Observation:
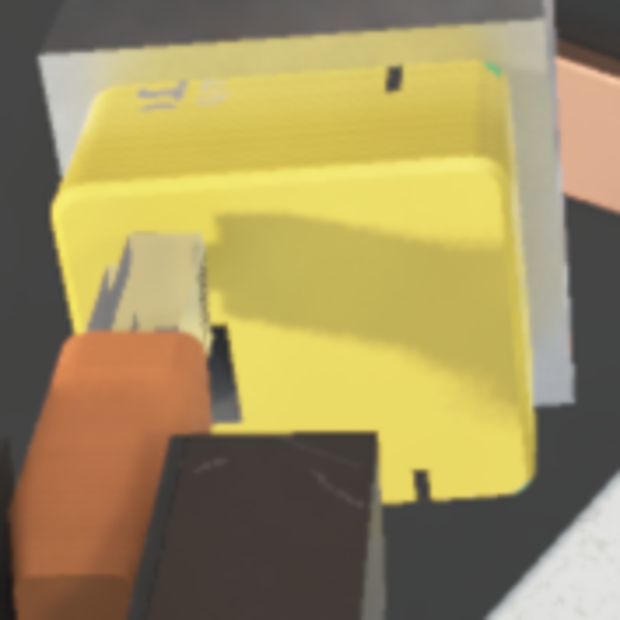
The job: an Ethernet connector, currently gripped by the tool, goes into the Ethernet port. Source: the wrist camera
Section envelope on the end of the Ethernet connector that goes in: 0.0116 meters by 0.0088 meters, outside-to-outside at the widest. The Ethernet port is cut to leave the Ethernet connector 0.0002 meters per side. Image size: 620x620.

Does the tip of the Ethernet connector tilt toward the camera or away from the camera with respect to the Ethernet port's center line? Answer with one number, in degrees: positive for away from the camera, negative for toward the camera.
0

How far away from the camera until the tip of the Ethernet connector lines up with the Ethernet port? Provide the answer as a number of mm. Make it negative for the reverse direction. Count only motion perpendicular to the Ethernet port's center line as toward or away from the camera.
13.8
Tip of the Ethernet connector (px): (171, 284)
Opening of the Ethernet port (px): (199, 376)
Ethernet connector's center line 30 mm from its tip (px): (104, 532)
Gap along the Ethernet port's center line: 5.1 mm
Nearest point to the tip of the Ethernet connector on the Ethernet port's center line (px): (191, 412)
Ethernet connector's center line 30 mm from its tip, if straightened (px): (104, 532)
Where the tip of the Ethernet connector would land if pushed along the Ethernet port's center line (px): (180, 250)
